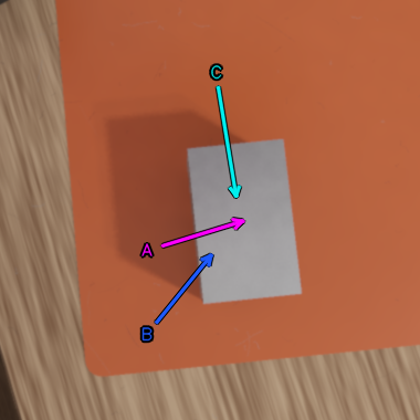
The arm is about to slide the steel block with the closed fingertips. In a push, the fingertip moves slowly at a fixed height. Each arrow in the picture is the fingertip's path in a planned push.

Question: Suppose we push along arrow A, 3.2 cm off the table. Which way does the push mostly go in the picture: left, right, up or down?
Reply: right

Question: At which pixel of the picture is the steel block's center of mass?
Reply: (239, 223)

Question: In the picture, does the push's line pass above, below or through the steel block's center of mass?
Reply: Through it

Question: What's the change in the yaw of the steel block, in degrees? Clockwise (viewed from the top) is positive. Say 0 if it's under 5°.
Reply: 0
